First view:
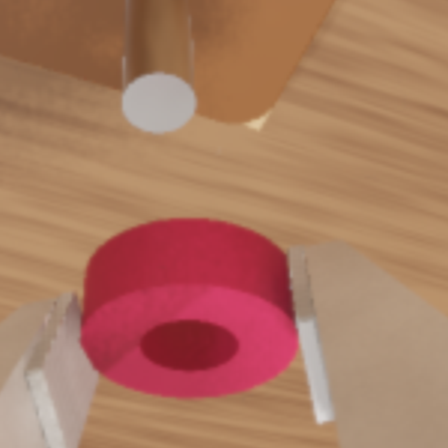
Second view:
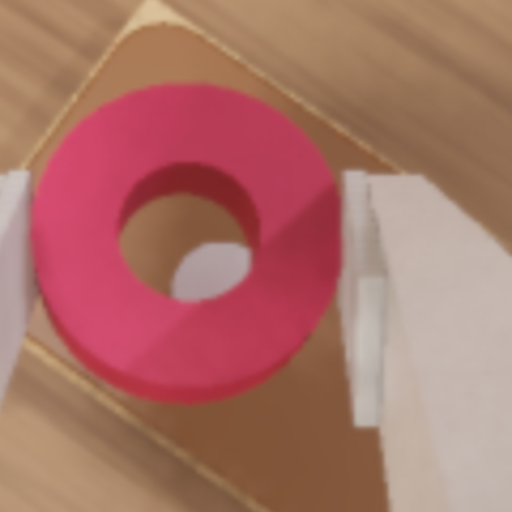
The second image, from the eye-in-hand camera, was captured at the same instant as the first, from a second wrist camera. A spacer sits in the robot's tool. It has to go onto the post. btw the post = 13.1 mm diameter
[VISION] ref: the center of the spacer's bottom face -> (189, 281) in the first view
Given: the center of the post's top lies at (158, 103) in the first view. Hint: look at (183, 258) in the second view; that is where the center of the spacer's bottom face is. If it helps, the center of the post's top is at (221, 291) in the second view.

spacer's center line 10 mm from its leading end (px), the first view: (189, 340)
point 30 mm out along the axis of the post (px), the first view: (161, 218)
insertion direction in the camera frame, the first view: [-0.06, -0.70, 0.72]
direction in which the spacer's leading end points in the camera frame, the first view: [-0.01, -0.80, 0.60]
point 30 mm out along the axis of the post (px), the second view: (222, 267)
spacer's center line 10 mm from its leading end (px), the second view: (188, 233)
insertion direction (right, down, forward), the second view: [-0.01, 0.19, 0.98]
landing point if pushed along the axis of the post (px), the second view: (190, 295)
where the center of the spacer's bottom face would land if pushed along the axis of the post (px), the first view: (181, 96)
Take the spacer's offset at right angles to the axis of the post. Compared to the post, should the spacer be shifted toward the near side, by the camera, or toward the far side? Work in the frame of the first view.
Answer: Toward the far side, 1 mm.
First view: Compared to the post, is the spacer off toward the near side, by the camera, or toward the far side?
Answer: Toward the near side, 1 mm.
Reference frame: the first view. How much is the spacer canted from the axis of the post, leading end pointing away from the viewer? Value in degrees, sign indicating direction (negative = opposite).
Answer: -9
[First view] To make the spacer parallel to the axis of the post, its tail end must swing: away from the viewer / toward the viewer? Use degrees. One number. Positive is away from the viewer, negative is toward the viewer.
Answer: -9
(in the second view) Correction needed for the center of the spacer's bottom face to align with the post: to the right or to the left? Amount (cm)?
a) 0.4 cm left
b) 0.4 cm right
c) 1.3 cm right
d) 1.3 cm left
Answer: b
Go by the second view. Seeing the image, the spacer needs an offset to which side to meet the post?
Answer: The right
